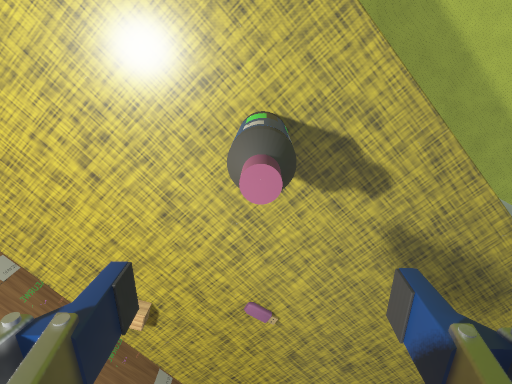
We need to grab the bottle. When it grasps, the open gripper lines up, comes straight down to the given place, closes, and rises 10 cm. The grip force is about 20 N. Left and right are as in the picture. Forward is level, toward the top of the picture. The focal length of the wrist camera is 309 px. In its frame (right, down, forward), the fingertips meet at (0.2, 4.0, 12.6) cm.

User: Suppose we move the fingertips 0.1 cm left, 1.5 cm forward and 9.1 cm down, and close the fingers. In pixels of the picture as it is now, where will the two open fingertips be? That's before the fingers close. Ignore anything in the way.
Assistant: (183, 179) and (339, 181)

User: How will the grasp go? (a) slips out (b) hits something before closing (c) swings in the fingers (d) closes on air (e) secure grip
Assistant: e

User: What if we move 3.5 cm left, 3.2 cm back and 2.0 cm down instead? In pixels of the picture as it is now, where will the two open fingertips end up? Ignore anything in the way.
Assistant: (92, 311) and (296, 316)

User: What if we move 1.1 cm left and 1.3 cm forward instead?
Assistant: (102, 258) and (365, 264)

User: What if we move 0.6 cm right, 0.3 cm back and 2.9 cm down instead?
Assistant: (170, 254) and (379, 259)
